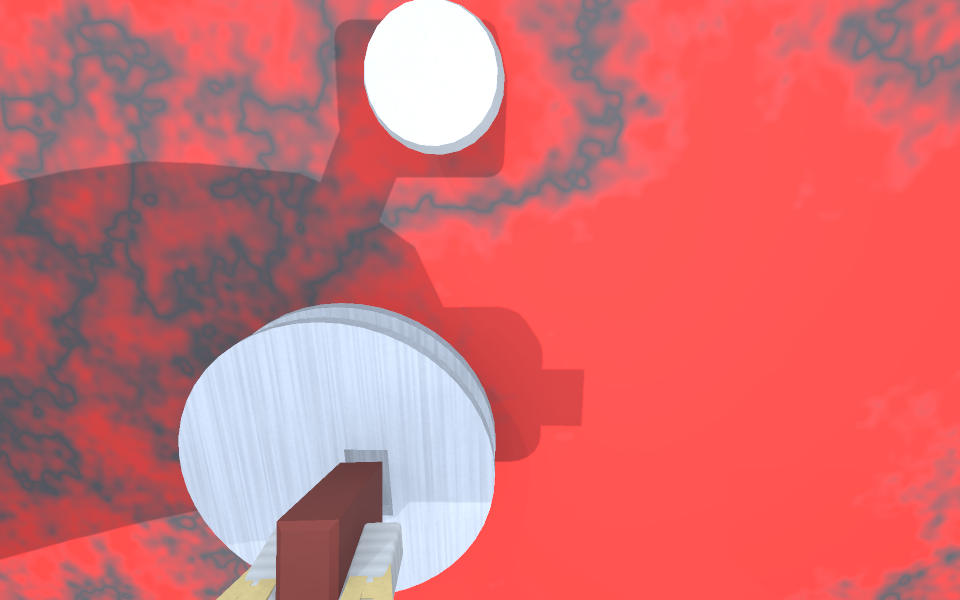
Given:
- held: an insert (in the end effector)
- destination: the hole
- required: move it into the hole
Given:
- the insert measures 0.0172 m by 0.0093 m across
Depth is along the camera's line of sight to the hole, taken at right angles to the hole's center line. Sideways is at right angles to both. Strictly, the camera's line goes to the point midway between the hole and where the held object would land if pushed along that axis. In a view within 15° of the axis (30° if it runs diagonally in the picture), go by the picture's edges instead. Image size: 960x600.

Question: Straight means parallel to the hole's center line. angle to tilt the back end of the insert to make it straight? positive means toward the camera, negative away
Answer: -20.0°
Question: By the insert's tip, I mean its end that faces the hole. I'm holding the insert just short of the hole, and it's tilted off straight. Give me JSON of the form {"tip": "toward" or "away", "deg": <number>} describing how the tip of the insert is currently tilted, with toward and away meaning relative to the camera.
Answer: {"tip": "away", "deg": 20.0}
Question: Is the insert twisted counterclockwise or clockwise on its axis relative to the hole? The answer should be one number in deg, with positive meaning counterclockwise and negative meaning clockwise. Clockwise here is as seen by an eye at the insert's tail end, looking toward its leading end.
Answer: 0.1
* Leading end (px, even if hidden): [362, 500]
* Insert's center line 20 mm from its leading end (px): [334, 540]
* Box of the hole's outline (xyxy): [343, 449, 393, 515]
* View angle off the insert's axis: 22.8 degrees
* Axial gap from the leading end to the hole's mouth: 5 mm
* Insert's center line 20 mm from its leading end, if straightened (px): [329, 576]
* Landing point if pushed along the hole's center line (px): [369, 484]
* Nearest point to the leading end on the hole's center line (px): [362, 499]
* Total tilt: 20.6 degrees
